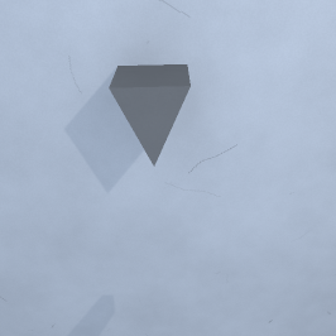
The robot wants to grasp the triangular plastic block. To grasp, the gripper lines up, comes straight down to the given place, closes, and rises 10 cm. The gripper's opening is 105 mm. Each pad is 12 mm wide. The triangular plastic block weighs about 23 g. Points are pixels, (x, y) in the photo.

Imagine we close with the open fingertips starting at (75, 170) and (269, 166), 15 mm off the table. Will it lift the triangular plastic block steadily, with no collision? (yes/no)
no
